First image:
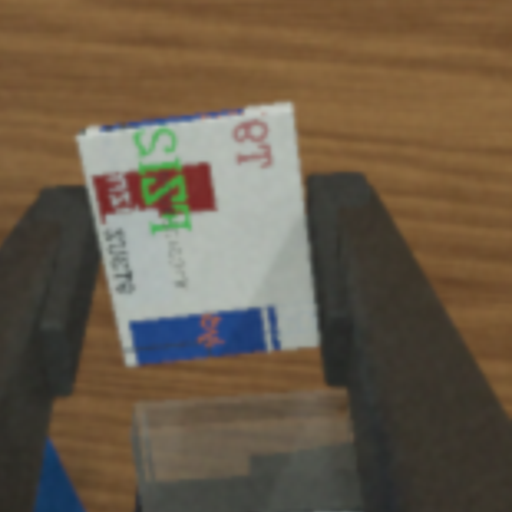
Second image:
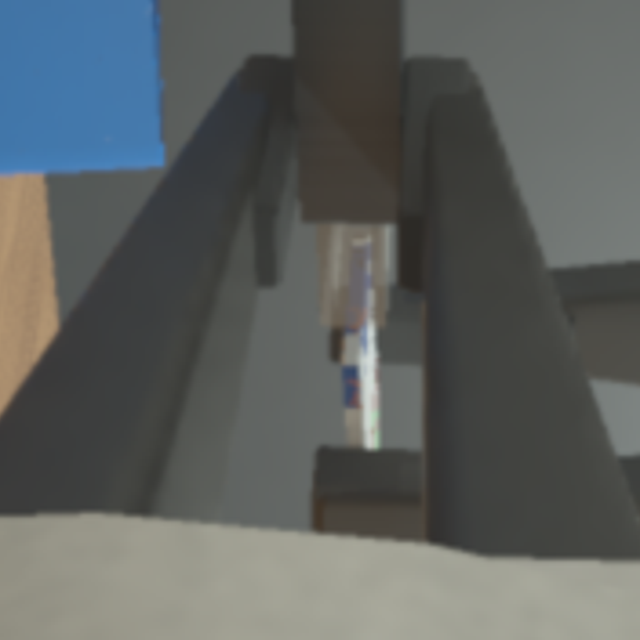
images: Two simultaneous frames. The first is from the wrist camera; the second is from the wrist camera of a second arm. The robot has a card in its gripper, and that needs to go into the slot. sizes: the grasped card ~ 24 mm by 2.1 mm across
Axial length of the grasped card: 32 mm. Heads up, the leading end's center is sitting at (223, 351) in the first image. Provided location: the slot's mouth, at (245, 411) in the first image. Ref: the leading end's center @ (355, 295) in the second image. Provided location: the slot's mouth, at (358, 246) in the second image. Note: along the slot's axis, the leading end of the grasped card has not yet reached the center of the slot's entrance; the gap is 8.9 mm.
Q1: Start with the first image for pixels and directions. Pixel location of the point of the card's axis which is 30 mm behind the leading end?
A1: (186, 135)
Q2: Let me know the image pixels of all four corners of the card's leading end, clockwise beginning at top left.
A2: (128, 357), (319, 336), (320, 346), (127, 367)
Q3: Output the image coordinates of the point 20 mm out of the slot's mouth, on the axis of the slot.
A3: (231, 275)
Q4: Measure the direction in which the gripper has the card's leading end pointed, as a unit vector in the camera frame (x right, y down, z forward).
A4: [0.14, 0.86, 0.49]
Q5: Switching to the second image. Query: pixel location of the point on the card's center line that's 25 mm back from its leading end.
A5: (365, 442)
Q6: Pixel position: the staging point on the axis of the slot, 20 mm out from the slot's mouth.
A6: (360, 377)
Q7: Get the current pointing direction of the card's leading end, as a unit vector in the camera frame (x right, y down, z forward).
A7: [-0.05, -0.86, -0.51]
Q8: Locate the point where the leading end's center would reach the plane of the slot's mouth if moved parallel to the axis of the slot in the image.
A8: (354, 236)
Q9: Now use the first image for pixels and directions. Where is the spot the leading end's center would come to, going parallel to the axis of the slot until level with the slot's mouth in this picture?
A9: (229, 409)
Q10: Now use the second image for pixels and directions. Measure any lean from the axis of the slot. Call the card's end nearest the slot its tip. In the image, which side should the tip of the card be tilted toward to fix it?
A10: Right
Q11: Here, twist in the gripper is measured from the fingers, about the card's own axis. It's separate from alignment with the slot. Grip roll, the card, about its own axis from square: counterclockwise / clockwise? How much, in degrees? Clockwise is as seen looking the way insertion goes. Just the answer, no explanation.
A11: Counterclockwise, 0.2 degrees
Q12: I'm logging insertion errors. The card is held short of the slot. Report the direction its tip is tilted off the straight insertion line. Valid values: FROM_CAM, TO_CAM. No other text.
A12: TO_CAM
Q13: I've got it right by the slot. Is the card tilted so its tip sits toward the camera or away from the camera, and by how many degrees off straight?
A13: Tip toward the camera, 2.4°
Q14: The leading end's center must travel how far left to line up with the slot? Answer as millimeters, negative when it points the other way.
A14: -0.5
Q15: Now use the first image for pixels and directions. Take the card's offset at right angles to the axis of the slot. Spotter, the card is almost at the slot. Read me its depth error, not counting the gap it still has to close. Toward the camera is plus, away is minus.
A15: -0.7 mm
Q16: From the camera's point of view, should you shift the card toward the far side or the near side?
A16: The near side
